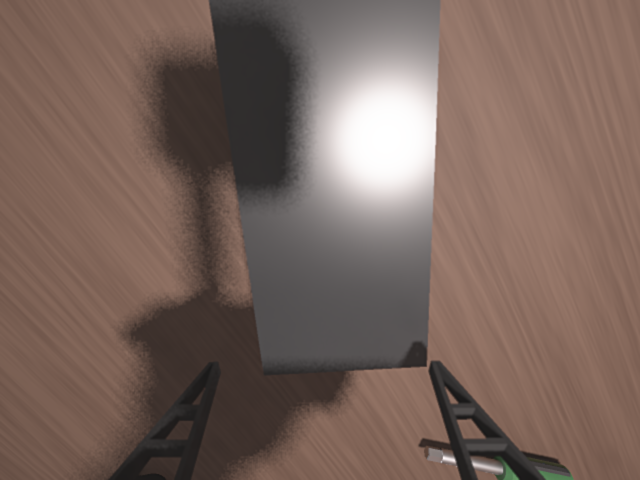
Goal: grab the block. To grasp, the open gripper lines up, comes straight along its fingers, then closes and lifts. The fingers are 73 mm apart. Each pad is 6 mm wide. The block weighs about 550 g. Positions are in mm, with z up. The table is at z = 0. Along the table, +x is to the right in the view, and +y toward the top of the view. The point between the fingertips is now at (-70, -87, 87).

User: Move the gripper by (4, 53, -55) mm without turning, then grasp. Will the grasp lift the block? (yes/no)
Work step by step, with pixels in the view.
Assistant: Open fingertips: (253, 189) and (412, 187)
Their height above the table: 32 mm
Way in: clear.
The fingers overlap it by 44 mm from their tips.
Width at the pads: 65 mm
Once gripped, the pads press on it head-on.
Weight: about 550 g
Center of mass: (332, 193)
The pads can hold that.
Answer: yes
